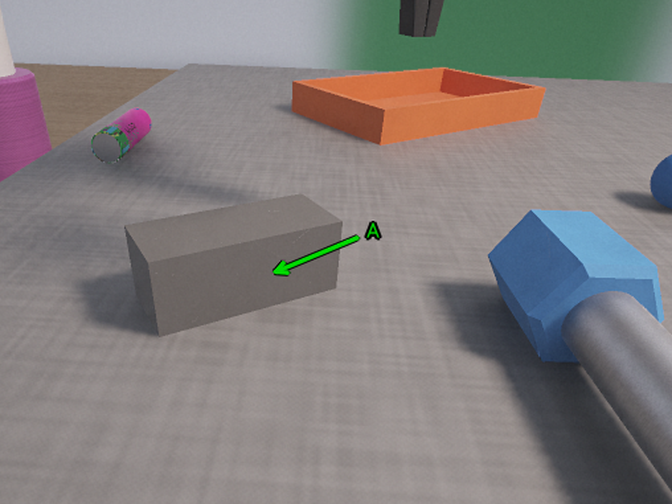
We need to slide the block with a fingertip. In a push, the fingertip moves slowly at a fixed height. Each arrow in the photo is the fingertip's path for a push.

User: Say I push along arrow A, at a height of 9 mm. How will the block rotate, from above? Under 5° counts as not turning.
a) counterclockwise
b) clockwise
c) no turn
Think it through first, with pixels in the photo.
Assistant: The push goes from (357, 237) to (275, 271).
In the photo, it goes mostly left.
The center of mass is at (236, 258). Projected to the push's height, it's at (237, 272).
The push's line passes below the center of mass.
Pushing left, below the center of mass, turns it clockwise.
Answer: b
